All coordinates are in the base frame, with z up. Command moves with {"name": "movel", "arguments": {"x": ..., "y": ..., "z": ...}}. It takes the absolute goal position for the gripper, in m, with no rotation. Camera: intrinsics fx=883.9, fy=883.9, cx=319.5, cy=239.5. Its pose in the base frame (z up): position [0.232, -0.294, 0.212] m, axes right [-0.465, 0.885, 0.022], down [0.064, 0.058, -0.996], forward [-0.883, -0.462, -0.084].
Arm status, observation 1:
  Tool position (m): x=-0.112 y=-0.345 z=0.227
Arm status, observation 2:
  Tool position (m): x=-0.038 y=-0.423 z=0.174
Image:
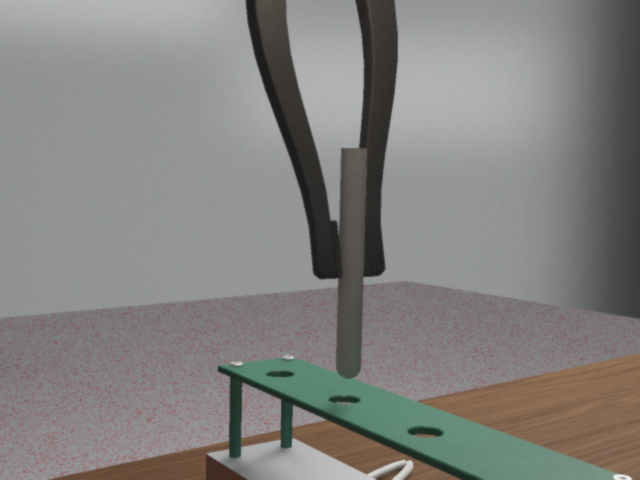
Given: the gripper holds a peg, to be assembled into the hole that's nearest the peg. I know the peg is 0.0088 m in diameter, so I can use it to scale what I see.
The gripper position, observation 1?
x=-0.112 y=-0.345 z=0.227
